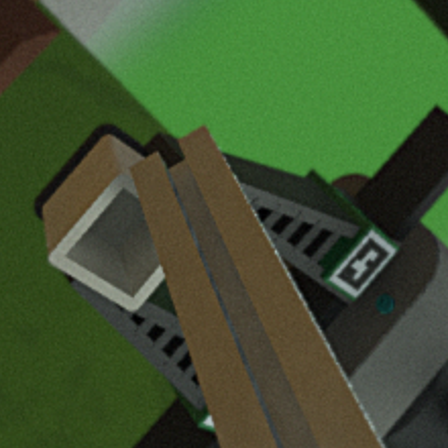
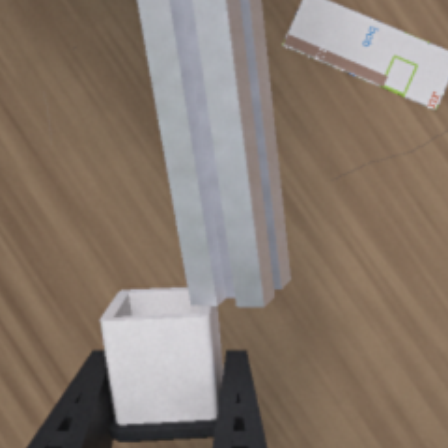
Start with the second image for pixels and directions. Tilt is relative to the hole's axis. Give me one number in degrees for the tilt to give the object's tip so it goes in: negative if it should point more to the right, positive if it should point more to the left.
+3.6°
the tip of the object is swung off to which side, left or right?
right
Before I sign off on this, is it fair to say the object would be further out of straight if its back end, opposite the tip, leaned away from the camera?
No
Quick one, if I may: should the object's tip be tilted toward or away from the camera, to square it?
Toward
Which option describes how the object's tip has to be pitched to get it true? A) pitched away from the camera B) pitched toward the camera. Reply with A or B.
B
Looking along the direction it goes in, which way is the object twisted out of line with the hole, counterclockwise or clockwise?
It's twisted 20.9° clockwise out of line.
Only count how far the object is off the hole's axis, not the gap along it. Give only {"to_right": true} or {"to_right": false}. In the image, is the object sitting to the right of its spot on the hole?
{"to_right": true}
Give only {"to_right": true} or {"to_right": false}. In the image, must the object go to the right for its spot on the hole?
{"to_right": false}
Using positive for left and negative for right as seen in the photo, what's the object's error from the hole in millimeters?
-15.7 mm
